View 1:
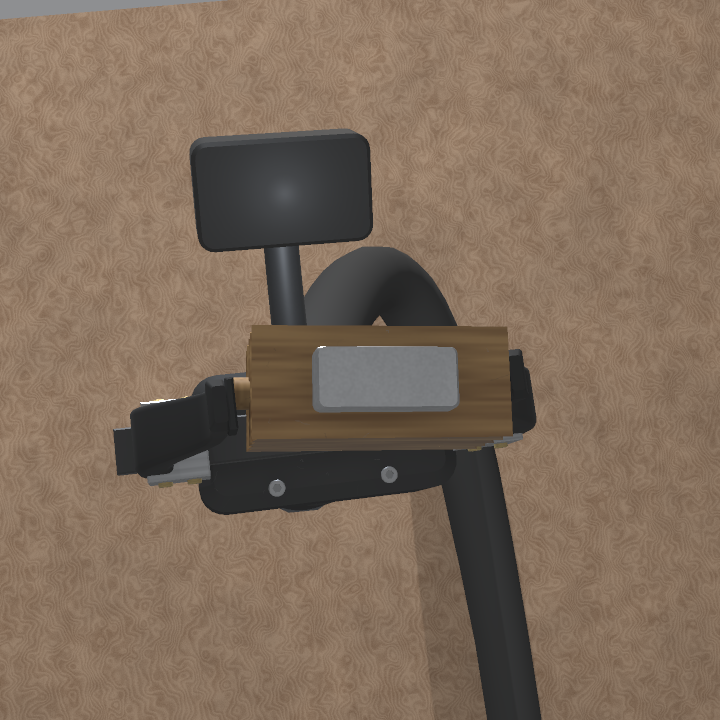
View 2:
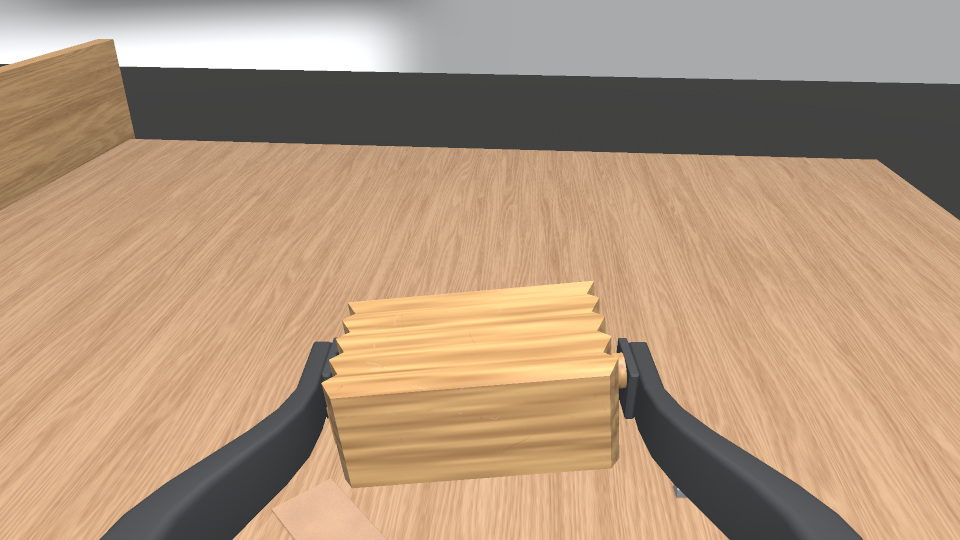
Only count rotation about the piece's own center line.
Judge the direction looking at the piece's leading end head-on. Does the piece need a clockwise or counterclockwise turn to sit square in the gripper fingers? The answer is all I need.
counterclockwise

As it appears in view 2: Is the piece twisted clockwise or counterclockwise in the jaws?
counterclockwise

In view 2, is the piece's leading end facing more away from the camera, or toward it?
away

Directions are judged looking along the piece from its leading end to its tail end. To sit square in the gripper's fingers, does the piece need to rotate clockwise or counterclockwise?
counterclockwise
